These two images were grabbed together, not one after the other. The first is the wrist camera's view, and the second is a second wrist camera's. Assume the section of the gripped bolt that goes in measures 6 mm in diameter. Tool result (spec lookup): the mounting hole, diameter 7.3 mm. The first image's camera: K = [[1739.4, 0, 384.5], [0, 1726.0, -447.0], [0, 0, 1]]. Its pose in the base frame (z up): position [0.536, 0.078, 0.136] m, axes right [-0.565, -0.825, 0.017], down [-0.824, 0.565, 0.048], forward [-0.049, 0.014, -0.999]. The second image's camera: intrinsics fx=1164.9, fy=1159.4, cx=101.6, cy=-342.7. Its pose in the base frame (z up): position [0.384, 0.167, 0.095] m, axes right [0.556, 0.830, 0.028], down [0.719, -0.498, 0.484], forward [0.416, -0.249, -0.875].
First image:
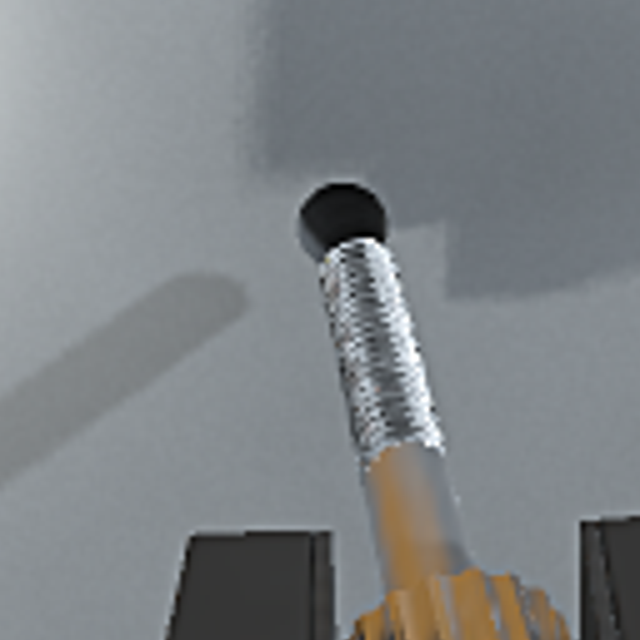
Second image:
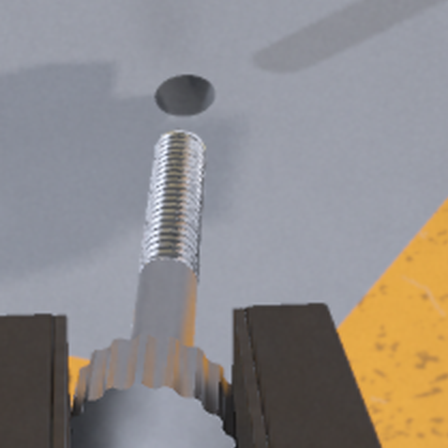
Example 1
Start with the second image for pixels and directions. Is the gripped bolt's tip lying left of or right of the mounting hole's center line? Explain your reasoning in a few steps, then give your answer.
Tip at (181, 150), mounting hole at (185, 95)
Gap along the axis ≈ 7.6 mm
Pushed straight in, it lands at (175, 96)
Its miss has a component of 9.6 px left
Scale that way ≈ 8.31 px/mm
Offset = 9.6 / 8.31 = 1.2 mm
So: Left
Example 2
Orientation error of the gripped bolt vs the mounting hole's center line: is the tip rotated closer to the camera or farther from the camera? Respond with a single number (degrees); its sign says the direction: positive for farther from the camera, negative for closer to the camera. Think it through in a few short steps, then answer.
If it were straight, the gripped bolt would be seen about 52° from end-on
It's seen about 37° from end-on
Its rear end leans 52 - 37 = 15° closer to the camera, so its tip points farther from the camera
So: 15
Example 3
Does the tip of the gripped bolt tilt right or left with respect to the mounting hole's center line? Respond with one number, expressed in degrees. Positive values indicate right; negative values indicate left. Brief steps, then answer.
Tip at (181, 150)
30 mm back along its center line: (159, 366)
If it were straight, that would be at (209, 427)
The difference has a component of 42.4 px left
At about 10.98 px/mm, that's 42.4 / 10.98 = 3.9 mm
Its rear end leans asin(3.9 / 30) = 7° that way, so its tip points right
So: 7
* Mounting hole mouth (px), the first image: (342, 226)
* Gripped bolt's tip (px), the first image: (356, 269)
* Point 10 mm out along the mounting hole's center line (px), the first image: (341, 284)
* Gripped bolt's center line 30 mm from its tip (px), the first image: (436, 608)
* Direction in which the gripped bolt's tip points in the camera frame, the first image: [-0.17, -0.30, 0.94]
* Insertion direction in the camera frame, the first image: [-0.02, -0.05, 1.00]
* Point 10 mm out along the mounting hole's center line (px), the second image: (193, 167)
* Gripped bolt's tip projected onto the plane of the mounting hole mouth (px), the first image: (356, 225)
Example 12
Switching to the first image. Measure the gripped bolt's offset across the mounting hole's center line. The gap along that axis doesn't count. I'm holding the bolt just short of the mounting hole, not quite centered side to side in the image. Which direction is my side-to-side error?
Rightward.
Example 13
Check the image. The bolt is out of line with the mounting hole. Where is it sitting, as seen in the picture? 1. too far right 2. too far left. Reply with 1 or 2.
1
